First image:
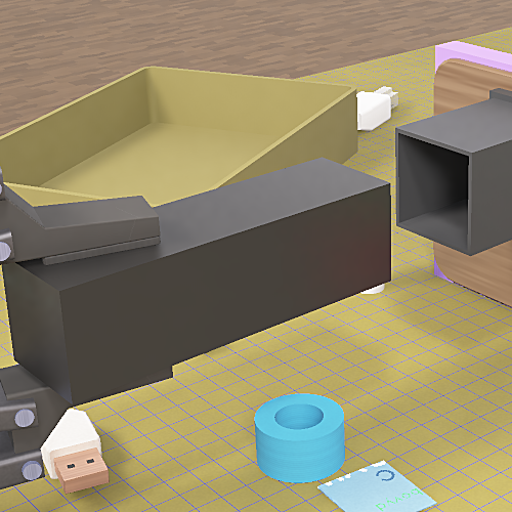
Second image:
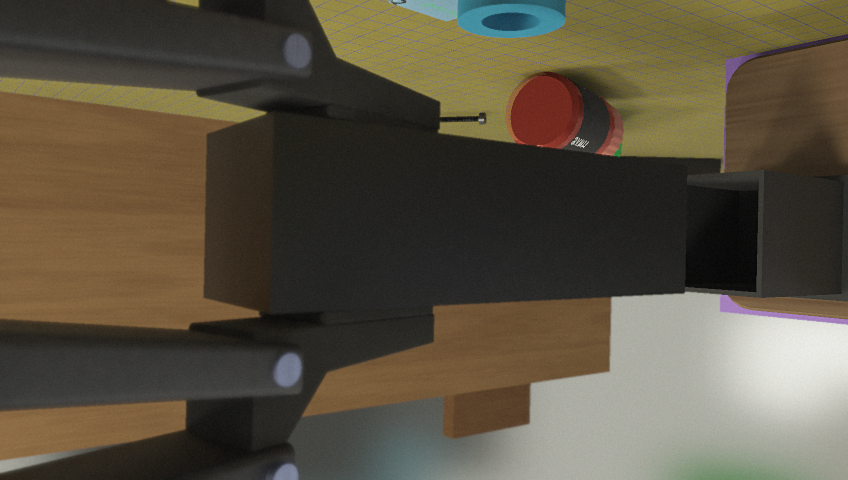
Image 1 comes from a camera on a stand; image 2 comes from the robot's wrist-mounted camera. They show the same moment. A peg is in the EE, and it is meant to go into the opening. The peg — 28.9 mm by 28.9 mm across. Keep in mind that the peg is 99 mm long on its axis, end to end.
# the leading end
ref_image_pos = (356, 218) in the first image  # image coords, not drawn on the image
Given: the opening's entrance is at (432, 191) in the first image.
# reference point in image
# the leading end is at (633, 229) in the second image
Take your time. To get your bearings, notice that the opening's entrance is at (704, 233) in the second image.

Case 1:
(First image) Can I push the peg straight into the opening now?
Yes. It's lined up and straight, so push it straight in.
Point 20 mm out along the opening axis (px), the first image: (382, 208)
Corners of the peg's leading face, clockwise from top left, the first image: (322, 157), (390, 182), (391, 280), (324, 250)
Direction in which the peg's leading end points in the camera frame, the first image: [0.76, -0.26, 0.59]
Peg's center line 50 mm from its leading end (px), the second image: (474, 223)
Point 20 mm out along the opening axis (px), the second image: (658, 231)
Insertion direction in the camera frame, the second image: [0.81, 0.02, 0.58]
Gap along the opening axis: 29.8 mm
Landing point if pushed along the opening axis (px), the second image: (704, 233)
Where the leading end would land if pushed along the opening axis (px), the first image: (432, 191)
